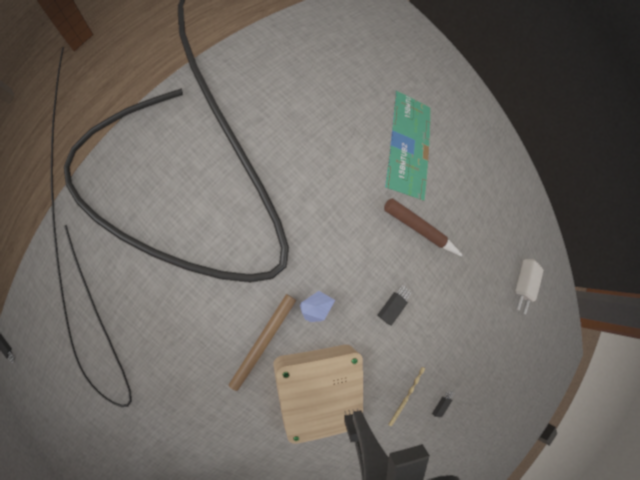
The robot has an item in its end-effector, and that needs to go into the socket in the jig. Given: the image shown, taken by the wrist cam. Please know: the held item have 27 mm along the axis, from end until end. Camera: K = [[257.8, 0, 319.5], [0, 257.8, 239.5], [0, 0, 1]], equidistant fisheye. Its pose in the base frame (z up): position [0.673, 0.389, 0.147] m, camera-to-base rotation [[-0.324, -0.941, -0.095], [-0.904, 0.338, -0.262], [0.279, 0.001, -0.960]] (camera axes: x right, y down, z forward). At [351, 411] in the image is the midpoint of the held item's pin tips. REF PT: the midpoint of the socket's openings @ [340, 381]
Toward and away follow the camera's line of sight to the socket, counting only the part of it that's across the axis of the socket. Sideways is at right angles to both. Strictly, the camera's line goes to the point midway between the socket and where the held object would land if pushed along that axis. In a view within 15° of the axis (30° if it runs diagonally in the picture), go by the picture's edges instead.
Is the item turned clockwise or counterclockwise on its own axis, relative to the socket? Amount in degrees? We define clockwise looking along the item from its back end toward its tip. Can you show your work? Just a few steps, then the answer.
Across its tip, its midline runs from [344, 412] to [357, 410]
Matched to the socket, that would run from [344, 412] to [357, 410]
So it's rolled about 0°
So: 0°

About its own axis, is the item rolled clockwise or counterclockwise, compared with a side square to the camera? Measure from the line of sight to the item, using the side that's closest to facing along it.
Clockwise

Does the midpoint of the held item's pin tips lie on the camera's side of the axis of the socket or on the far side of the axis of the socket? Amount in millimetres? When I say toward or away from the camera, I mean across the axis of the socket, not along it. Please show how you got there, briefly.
Tip at [351, 411], socket at [340, 381]
Gap along the axis ≈ 10.8 mm
Pushed straight in, it lands at [344, 402]
Its miss has a component of 20.3 px away from the camera
Scale that way ≈ 1.17 px/mm
Offset = 20.3 / 1.17 = 17.4 mm
So: 17.4 mm to the far side

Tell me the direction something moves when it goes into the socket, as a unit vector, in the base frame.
[0.00, 0.00, -1.00]

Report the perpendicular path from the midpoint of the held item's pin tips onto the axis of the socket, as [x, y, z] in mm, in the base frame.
[18.0, -2.5, 0.0]

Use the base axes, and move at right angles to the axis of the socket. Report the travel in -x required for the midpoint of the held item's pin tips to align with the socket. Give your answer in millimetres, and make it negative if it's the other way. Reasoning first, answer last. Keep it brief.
Move right ≈ 5.4 mm, along [0.16, -0.99, 0.00]
Move away from the camera ≈ -17.3 mm, along [-0.99, -0.16, 0.00]
x: 5.4 × 0.16 + -17.3 × -0.99 = 18.0 mm
So: -18.0

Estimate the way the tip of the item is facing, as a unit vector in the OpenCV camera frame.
[-0.09, 0.06, 0.99]

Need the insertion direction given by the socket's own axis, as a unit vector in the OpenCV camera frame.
[-0.28, 0.00, 0.96]

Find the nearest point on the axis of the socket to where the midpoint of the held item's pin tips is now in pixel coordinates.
[346, 389]

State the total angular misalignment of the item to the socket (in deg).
12
